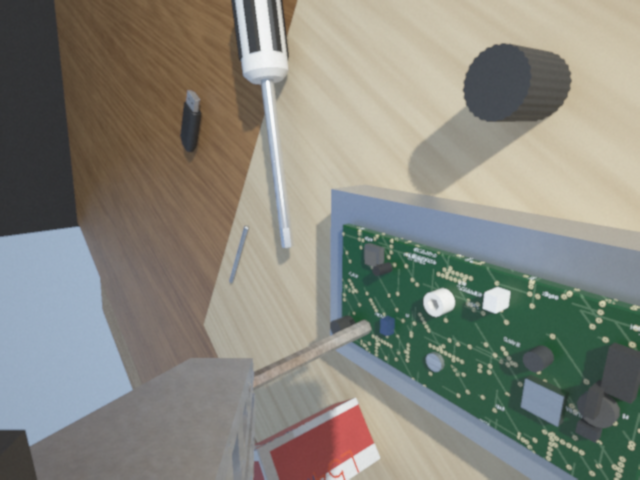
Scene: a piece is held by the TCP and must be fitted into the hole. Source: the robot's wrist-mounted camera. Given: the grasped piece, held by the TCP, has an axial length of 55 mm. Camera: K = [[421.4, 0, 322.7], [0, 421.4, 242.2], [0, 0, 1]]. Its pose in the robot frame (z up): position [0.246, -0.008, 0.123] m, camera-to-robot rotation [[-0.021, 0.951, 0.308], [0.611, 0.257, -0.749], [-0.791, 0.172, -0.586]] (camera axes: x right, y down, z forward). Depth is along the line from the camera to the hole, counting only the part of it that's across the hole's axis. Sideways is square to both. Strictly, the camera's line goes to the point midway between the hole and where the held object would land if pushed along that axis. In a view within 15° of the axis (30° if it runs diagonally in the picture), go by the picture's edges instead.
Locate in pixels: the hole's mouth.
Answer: (433, 304)
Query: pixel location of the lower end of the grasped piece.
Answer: (367, 326)
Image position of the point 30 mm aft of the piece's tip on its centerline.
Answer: (264, 375)
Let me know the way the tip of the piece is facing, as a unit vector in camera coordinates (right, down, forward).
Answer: [0.79, -0.24, 0.56]
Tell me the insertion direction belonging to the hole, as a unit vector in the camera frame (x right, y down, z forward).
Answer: [0.79, -0.17, 0.59]
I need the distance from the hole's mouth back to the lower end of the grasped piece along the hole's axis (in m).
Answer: 0.027 m
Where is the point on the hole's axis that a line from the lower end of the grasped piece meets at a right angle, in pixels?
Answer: (366, 331)
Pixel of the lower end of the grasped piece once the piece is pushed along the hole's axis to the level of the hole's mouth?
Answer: (433, 299)
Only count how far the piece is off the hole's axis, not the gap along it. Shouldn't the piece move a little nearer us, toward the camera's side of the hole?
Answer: No
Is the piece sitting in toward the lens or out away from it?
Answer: in
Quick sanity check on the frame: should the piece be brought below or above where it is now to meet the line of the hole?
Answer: Below
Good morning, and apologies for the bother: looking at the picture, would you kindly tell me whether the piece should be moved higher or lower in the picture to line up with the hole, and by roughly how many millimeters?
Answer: Lower, by 1 mm
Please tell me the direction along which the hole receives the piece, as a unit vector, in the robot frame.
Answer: [0.00, 0.00, -1.00]
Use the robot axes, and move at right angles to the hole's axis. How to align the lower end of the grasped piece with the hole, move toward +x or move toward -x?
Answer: +x
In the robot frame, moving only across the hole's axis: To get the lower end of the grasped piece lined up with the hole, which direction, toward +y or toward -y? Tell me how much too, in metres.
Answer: 0.000 m
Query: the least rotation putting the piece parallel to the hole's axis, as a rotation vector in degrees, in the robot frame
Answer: [0, -4, 0]
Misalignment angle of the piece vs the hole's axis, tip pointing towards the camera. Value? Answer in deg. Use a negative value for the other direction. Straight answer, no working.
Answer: 3
